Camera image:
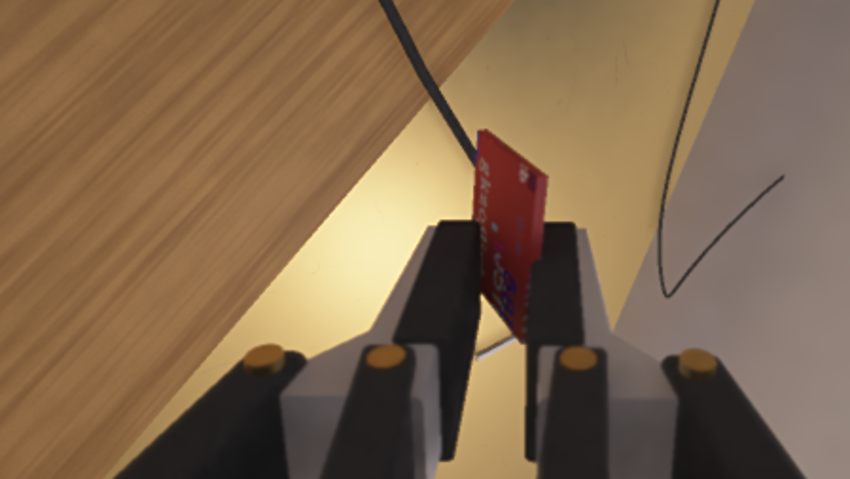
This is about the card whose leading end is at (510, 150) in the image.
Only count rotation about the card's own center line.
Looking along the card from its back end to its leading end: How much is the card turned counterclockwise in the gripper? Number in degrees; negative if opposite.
-30
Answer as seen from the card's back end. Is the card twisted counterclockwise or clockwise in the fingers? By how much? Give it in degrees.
Clockwise, 30°
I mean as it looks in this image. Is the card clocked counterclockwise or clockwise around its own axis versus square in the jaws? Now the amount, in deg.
Counterclockwise, 30°
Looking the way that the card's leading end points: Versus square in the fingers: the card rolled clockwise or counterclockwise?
Clockwise
